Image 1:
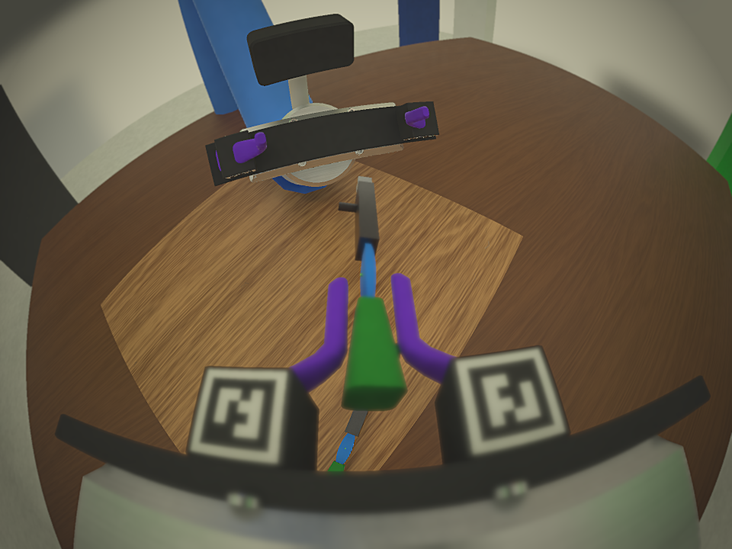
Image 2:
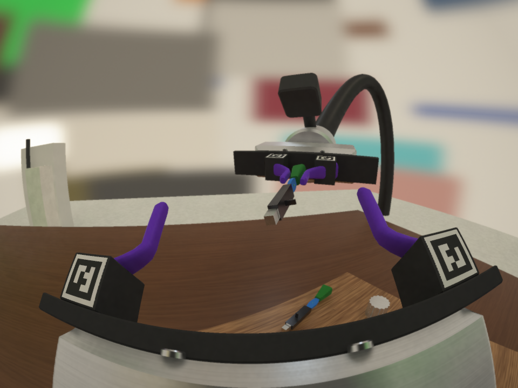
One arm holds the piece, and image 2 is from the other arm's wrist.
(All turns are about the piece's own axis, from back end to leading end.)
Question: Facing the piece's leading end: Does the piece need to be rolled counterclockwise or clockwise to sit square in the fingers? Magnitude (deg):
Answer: 14.2 deg clockwise

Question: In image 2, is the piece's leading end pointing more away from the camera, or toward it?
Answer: toward

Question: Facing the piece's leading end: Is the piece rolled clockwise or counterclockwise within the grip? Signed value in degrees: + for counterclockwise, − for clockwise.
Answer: 14.2

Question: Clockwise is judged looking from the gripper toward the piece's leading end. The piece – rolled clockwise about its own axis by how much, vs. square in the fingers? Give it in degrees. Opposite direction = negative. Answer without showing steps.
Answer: 14.2
